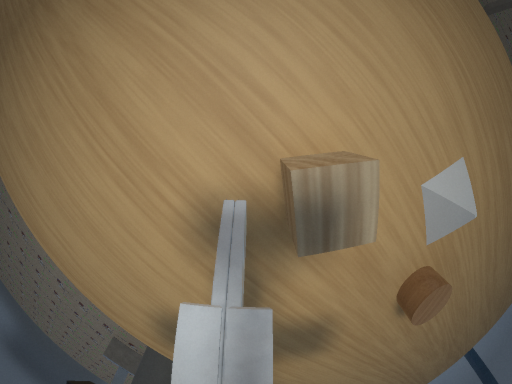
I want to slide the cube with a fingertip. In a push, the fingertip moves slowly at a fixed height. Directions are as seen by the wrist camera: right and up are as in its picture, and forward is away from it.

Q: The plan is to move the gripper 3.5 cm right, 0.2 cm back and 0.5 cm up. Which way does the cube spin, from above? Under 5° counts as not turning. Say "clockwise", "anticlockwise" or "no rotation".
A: no rotation

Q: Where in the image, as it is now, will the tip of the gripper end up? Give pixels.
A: (303, 198)

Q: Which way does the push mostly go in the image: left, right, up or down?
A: right

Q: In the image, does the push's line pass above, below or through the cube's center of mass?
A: Through it

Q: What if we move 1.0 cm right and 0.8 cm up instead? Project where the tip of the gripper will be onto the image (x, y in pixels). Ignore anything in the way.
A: (254, 192)

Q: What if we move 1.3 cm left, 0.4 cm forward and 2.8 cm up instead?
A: (212, 156)

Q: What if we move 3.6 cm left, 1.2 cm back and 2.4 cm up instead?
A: (161, 160)
